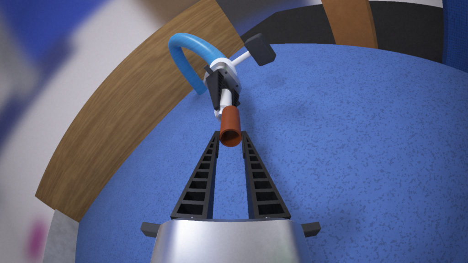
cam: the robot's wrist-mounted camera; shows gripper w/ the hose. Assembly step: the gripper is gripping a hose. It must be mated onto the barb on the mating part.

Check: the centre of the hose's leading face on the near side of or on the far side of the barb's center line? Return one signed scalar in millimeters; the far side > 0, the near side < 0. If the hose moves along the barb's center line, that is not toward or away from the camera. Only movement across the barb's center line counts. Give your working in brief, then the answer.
Leading end at [230, 113], barb at [222, 118]
Gap along the axis ≈ 10.9 mm
Pushed straight on, it lands at [230, 109]
Its miss has a component of 8.9 px to the near side
Scale that way ≈ 0.69 px/mm
Offset = 8.9 / 0.69 = 12.9 mm
=> -12.9
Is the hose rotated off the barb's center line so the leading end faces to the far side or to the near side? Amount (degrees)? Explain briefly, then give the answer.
If it were straight, the hose would be seen about 26° from end-on
It's seen about 26° from end-on
Its rear end leans 26 - 26 = 0°
=> 0°
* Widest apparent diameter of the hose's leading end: 18 px
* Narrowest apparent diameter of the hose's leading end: 16 px
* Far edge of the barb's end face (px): [222, 122]
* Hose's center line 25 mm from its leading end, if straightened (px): [230, 123]
